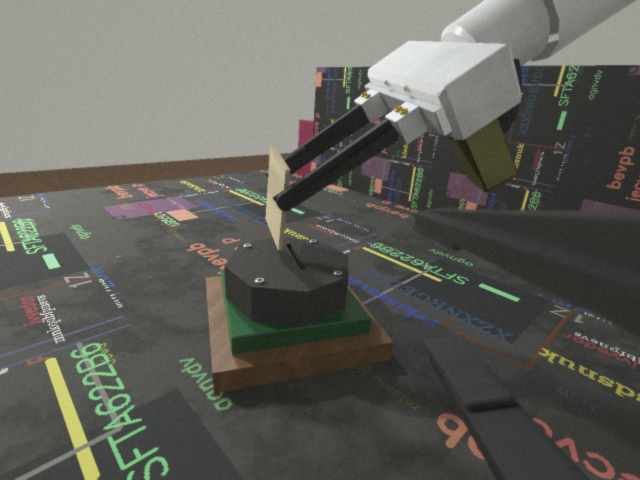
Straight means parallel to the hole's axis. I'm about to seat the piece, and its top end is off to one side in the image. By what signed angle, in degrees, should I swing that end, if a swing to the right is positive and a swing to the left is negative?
-3°

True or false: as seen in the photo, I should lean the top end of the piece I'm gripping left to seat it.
True

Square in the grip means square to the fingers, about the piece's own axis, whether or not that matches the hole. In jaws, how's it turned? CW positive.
-6°

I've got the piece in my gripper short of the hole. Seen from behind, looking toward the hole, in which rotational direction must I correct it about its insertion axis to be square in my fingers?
Clockwise

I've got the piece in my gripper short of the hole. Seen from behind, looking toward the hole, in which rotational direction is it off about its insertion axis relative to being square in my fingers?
Counter-clockwise

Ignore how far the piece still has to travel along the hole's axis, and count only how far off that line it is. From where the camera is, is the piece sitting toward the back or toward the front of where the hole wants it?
back

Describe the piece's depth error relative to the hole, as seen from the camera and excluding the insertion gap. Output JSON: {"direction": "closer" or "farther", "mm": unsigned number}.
{"direction": "farther", "mm": 14}

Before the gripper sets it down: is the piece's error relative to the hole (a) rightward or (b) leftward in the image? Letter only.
b

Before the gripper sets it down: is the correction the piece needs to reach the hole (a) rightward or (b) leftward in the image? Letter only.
a

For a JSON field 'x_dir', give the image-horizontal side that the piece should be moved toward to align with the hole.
right

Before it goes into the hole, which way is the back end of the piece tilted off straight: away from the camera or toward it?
The back end is tilted 12° toward the camera.

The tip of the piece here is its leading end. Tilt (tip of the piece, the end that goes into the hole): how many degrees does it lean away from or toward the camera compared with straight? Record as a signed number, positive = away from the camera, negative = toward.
12°
